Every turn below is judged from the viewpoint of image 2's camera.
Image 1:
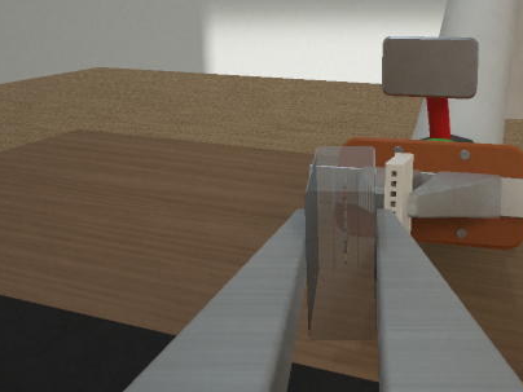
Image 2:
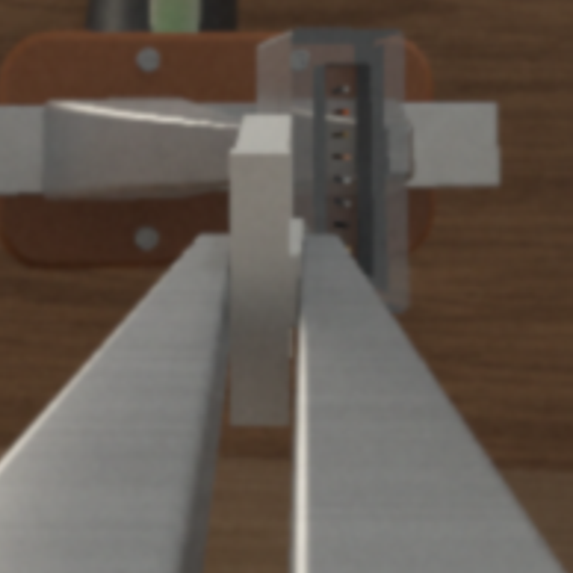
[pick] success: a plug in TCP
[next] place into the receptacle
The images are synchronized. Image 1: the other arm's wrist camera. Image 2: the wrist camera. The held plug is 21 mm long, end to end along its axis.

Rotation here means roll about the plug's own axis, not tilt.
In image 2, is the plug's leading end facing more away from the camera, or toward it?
Away
